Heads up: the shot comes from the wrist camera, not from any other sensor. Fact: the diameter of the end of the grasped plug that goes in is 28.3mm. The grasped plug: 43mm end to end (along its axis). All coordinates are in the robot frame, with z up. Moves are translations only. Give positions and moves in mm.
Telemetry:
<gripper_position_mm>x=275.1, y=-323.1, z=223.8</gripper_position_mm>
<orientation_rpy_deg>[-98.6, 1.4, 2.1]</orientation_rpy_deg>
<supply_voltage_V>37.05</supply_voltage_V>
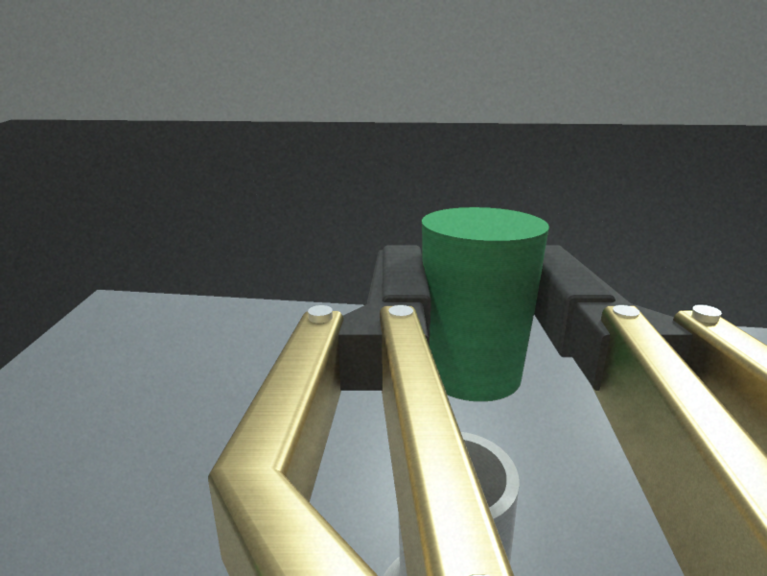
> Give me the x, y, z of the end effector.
x=275.1, y=-323.1, z=223.8
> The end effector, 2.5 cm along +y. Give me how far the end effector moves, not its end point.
x=0.0, y=25.0, z=0.0
